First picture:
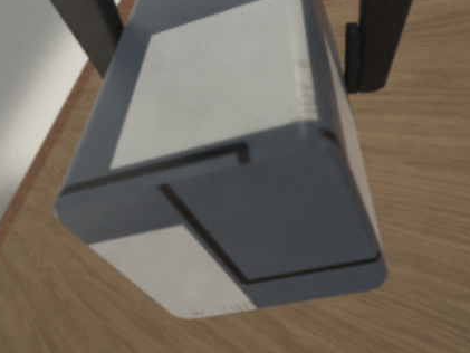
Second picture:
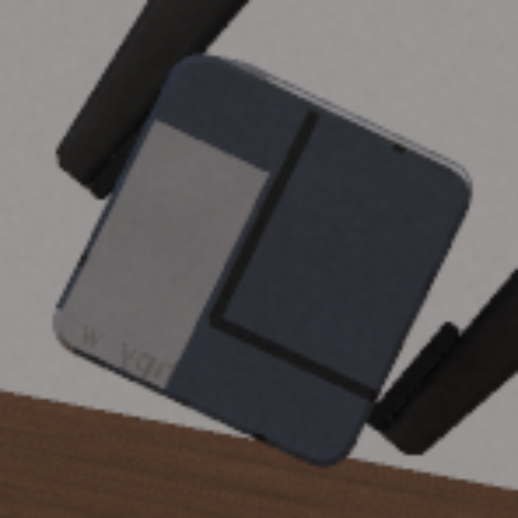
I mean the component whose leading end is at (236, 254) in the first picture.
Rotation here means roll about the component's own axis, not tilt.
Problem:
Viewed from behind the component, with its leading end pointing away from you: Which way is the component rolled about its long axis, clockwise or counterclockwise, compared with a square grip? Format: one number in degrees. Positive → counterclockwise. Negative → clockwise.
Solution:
-15

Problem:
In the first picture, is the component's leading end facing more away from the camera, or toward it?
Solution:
toward

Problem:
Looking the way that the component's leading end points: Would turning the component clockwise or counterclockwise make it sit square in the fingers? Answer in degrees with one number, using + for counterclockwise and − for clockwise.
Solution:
15

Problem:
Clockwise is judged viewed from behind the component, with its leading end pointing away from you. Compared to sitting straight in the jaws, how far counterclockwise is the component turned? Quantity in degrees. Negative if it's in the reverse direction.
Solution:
-15

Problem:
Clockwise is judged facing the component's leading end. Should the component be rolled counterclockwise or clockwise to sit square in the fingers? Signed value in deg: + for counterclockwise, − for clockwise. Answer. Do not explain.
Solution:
-15
